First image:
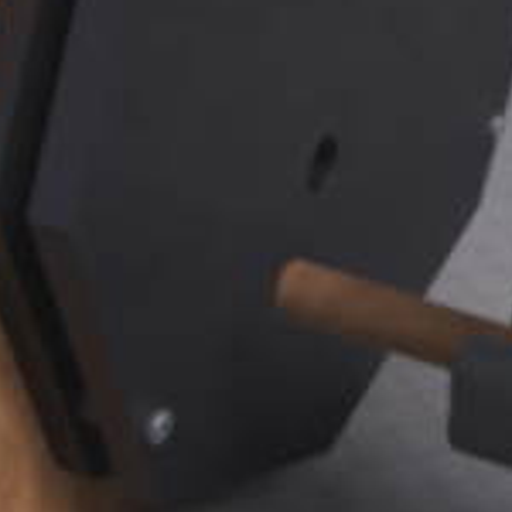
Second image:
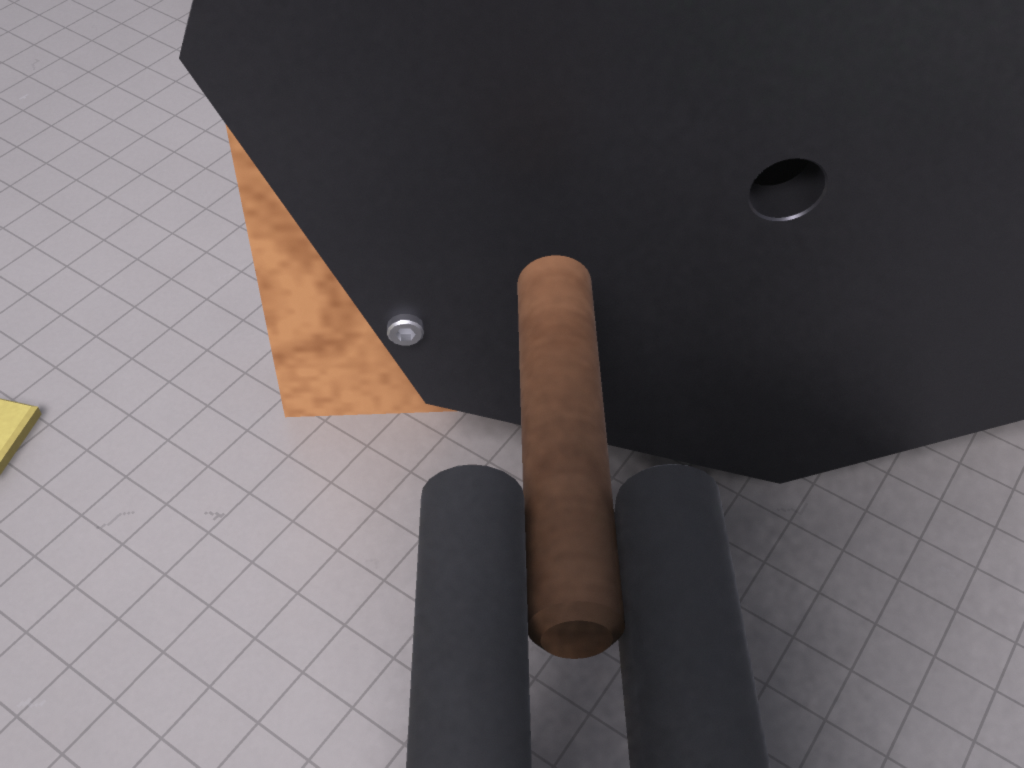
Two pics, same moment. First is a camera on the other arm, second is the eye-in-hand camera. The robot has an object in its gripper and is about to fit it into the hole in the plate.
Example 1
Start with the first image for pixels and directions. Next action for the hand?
Tilt the object's back end 5 degrees to the far side, pivoting on its leading end. Move the object 17 mm toward the top of the picture and 20 mm to the far side. Then guide it straight in.
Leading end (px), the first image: (284, 286)
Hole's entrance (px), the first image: (322, 165)
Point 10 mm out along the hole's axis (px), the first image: (388, 186)
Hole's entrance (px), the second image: (787, 190)
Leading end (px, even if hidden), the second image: (554, 277)
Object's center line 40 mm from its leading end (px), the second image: (575, 616)
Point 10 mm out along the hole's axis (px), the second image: (810, 254)
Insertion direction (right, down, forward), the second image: [-0.07, -0.76, 0.65]
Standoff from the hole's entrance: 8 mm
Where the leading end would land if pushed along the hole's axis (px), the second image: (546, 222)
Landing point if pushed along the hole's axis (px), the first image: (225, 266)
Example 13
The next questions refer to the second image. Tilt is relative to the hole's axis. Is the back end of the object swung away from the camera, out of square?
No
